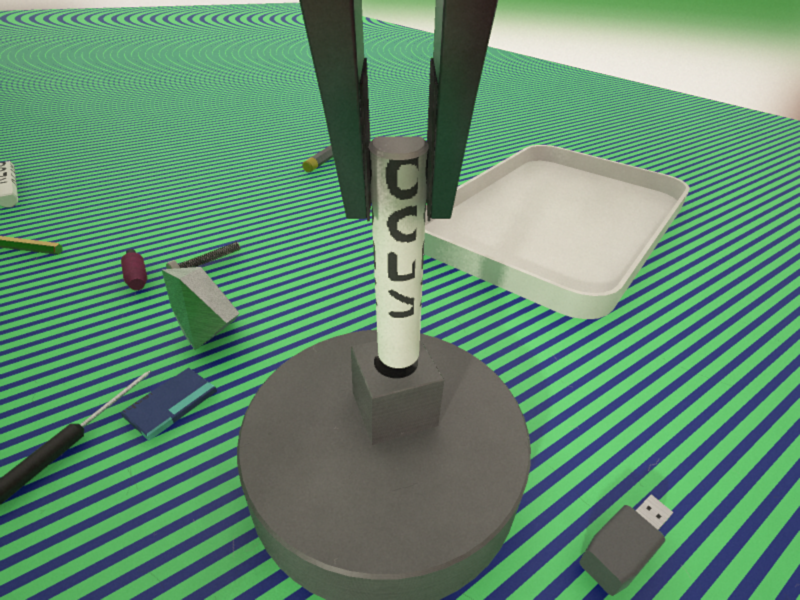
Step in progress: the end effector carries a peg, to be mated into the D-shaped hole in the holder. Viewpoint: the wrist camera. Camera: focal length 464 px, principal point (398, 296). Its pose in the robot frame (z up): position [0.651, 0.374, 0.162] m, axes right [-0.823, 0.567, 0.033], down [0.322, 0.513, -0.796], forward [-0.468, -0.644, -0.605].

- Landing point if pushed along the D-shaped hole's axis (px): (397, 370)
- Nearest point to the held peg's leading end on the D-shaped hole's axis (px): (396, 345)
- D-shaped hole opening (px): (395, 361)
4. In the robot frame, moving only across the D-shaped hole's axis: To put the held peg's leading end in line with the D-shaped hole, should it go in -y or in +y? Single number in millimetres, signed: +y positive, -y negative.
-3.5
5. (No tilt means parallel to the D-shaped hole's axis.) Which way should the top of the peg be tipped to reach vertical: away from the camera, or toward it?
away
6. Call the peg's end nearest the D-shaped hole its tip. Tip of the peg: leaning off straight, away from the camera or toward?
Away
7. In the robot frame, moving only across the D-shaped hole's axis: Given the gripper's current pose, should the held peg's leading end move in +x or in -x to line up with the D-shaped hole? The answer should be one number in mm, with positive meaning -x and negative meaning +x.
+1.6
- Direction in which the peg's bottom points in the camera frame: [0.00, 0.73, 0.68]
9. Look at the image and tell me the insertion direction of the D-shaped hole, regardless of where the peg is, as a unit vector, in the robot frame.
[0.00, 0.00, -1.00]
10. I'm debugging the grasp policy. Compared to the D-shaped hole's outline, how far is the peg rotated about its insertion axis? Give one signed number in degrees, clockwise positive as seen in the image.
20°
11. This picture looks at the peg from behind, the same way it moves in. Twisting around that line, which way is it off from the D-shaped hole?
Clockwise.
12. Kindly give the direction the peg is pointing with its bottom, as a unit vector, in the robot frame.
[-0.08, -0.06, -0.99]
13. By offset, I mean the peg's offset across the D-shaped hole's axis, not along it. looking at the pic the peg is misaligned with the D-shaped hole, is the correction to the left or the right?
to the left
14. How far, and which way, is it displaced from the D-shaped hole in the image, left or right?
0.8 mm right
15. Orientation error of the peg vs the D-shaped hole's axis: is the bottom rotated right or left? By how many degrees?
Right, 2 deg
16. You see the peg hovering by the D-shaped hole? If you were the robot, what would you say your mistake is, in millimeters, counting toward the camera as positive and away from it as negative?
+3.8 mm
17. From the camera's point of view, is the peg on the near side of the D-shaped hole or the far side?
The near side.
